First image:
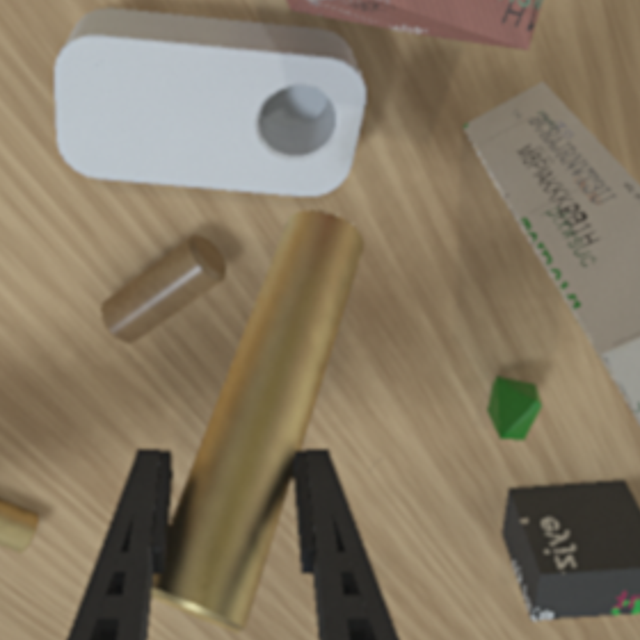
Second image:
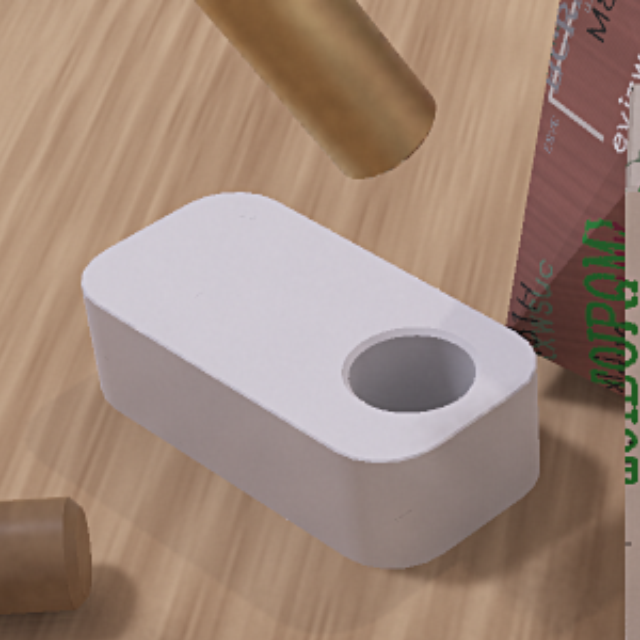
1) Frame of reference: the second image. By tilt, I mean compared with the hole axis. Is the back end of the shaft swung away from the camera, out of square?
No

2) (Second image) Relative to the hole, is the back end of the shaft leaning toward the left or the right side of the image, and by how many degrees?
Toward the left side, 30.6 degrees

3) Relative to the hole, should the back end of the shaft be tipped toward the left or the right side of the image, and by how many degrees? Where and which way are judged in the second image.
Toward the right side, 30.6 degrees

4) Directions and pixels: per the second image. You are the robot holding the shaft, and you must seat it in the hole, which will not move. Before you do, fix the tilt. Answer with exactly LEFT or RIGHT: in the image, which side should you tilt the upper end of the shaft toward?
RIGHT

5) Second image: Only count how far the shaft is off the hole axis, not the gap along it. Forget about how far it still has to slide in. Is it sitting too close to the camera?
Yes
